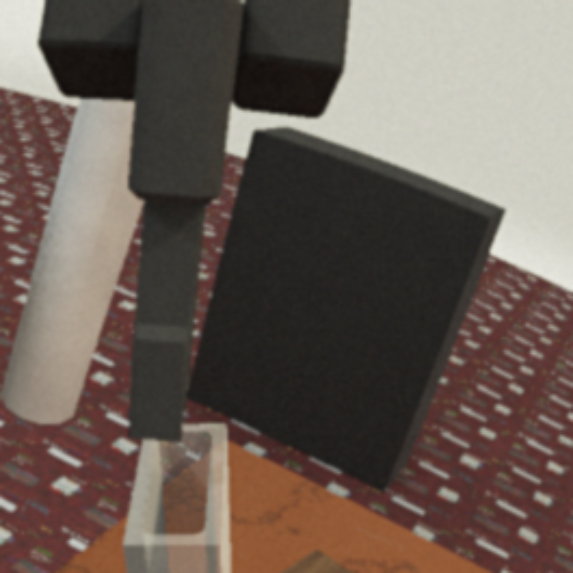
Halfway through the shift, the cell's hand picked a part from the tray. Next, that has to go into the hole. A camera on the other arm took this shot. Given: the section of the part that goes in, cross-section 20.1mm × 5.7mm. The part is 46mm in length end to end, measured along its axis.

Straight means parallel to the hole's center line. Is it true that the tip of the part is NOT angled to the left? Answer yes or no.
no
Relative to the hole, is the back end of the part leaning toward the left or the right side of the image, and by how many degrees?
Toward the right side, 8 degrees
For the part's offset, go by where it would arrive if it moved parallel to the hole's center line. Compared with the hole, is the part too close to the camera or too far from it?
Too far
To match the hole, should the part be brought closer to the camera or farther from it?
Closer
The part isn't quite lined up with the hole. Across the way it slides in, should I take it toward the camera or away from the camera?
toward
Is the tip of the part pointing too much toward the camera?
Yes
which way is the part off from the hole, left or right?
left
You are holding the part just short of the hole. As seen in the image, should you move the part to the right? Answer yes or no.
Yes
